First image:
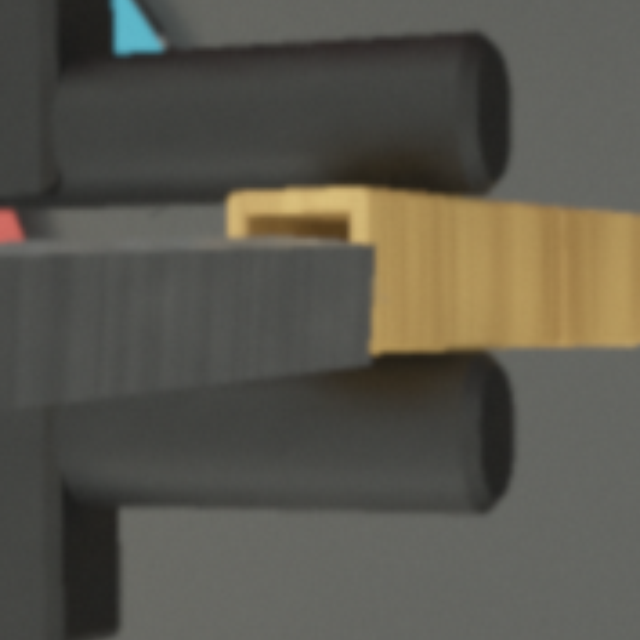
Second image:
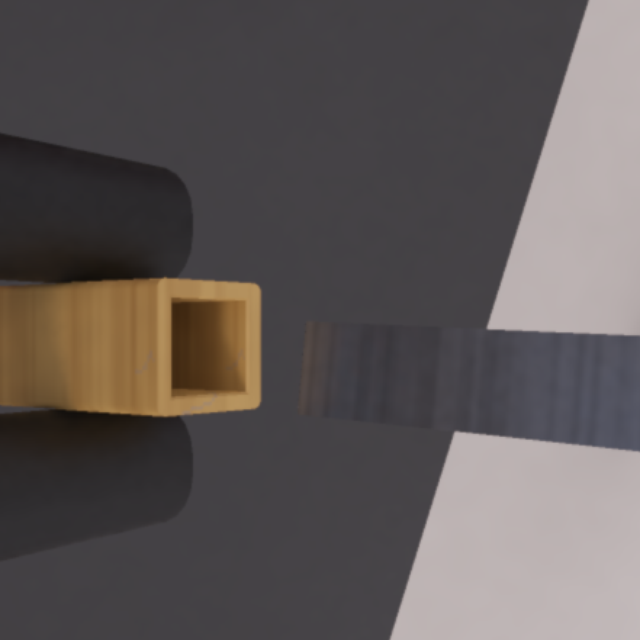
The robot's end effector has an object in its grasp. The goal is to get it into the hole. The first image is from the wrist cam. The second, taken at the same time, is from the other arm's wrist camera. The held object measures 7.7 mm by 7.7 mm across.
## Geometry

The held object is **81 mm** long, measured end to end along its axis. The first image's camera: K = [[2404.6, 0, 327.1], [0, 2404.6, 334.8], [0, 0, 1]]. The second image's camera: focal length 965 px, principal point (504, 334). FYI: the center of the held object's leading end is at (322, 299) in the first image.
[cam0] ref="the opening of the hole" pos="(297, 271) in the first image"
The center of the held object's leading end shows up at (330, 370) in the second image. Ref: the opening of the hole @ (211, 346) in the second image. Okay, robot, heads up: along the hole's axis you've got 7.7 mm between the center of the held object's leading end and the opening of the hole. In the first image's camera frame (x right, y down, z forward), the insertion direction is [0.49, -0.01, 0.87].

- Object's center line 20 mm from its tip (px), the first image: (156, 311)
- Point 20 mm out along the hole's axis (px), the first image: (135, 266)
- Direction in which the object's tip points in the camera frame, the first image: [0.47, -0.05, 0.88]
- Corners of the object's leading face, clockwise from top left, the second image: (303, 321), (362, 330), (354, 416), (294, 414)
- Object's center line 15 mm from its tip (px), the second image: (476, 381)
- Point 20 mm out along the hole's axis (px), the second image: (397, 348)
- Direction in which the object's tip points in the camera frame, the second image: [-0.86, -0.04, 0.51]
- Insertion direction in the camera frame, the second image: [-0.85, 0.00, 0.53]
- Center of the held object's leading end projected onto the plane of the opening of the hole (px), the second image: (266, 368)
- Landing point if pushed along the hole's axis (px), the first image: (378, 300)
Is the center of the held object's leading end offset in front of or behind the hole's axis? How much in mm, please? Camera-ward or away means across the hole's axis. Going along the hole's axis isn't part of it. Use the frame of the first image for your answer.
6.3 mm in front
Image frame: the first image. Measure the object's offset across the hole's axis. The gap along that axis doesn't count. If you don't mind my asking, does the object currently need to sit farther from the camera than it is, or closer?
farther
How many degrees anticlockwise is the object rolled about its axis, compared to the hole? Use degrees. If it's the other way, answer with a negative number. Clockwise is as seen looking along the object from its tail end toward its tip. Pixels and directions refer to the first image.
-6
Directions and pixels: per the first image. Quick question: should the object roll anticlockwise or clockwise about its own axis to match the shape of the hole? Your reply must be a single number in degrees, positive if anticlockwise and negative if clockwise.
6
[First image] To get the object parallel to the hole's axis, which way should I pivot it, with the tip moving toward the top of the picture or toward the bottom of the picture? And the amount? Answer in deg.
2° down
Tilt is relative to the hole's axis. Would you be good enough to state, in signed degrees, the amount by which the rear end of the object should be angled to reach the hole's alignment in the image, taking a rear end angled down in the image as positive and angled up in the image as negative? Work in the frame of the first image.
-2°
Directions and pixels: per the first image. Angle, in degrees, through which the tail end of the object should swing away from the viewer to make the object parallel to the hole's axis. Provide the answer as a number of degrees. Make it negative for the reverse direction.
1
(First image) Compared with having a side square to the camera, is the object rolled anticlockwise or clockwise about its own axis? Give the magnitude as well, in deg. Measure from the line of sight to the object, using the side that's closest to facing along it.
8° clockwise
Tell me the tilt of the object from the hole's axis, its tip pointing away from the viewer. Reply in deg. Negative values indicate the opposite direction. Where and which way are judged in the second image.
-1
